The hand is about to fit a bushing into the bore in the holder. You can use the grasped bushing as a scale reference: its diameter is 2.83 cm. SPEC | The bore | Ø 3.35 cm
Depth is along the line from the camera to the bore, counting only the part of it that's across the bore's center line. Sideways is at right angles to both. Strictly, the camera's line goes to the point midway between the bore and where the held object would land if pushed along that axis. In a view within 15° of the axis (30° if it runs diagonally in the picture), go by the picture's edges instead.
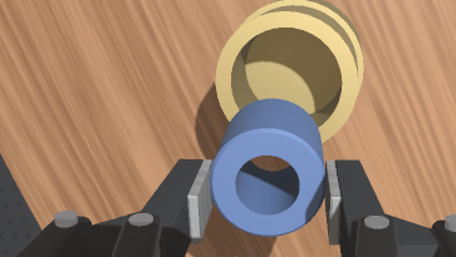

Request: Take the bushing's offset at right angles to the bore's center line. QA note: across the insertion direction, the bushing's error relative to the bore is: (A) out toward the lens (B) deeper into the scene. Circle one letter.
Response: B
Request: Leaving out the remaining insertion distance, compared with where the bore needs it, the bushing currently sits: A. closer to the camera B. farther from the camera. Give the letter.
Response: B
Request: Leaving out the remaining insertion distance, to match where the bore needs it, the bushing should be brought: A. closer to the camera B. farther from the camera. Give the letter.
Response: A
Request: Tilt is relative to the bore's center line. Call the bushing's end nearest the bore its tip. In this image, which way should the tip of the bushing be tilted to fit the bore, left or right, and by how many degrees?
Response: Right, 5 degrees
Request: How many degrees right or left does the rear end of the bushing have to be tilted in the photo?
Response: 5° left.
